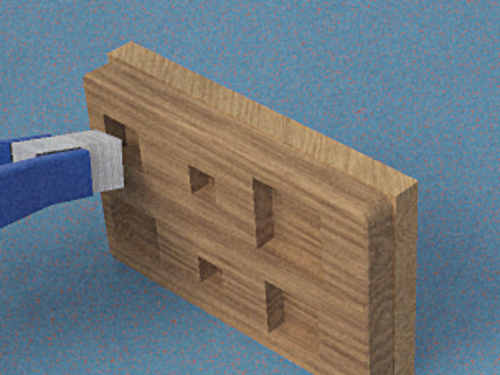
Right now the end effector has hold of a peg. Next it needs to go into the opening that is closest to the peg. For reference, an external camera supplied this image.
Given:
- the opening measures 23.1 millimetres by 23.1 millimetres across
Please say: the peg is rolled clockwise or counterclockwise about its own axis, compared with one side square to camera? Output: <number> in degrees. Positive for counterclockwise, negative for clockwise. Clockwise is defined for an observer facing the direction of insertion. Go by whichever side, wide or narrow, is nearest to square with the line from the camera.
-17
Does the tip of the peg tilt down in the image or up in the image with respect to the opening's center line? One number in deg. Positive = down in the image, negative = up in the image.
17
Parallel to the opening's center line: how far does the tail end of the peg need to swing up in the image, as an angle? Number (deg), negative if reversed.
-17
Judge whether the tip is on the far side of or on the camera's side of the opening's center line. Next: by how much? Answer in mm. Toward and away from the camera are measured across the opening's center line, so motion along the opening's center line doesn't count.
far side, 2.5 mm
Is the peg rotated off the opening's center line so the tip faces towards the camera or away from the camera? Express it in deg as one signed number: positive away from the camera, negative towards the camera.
-2
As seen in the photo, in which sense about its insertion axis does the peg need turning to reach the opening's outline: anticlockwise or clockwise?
clockwise
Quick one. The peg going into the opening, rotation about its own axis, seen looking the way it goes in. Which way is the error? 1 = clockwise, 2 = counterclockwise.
2
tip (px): (109, 158)
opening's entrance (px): (123, 143)
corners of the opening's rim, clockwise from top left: (102, 113), (137, 131), (143, 173), (109, 155)
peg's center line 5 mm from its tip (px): (100, 160)
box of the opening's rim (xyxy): [102, 113, 143, 173]
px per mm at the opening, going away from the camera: 1.1
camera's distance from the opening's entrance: 68.7 cm
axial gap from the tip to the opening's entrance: 8.5 mm
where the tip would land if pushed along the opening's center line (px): (123, 150)
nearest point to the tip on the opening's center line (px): (108, 151)
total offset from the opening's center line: 3.8 mm
